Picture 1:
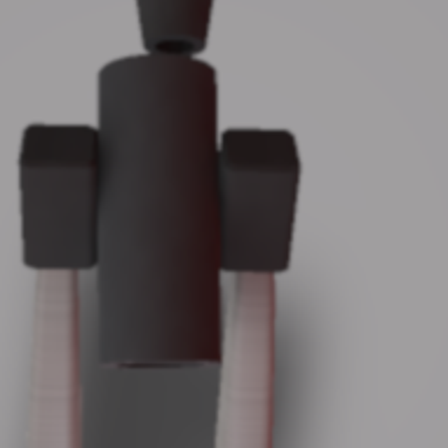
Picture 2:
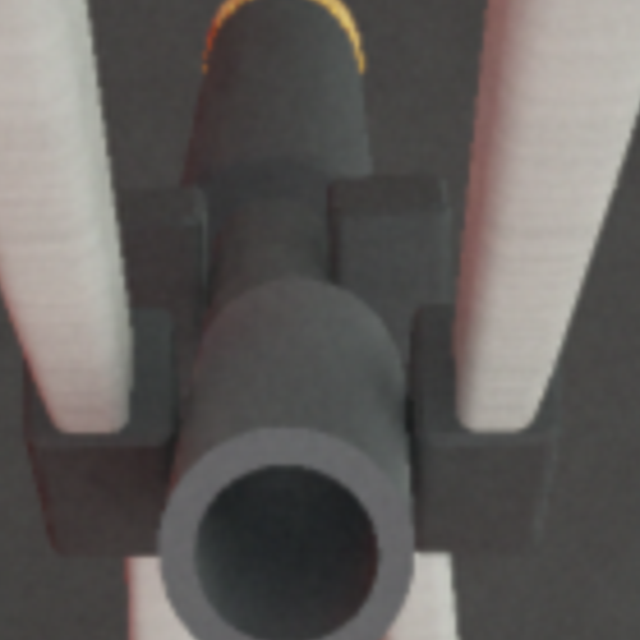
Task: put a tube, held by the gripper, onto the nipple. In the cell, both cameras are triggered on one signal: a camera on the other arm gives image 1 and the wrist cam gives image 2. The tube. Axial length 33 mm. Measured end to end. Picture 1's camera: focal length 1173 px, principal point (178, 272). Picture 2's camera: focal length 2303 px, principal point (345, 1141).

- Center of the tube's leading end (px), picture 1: (157, 72)
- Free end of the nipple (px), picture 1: (174, 46)
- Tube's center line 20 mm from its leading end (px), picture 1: (159, 245)
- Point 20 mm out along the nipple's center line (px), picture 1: (174, 217)
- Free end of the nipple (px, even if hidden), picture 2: (268, 368)
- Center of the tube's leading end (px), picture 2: (298, 386)
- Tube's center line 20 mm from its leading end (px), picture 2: (291, 479)
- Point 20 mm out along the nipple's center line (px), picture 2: (264, 464)
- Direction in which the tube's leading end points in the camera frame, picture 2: [0.00, -0.55, 0.84]
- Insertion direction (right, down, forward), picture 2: [-0.01, -0.56, 0.83]
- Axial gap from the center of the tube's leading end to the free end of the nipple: 3 mm
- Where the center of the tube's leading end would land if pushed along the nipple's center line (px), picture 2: (298, 372)
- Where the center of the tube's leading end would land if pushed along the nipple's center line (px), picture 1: (157, 45)
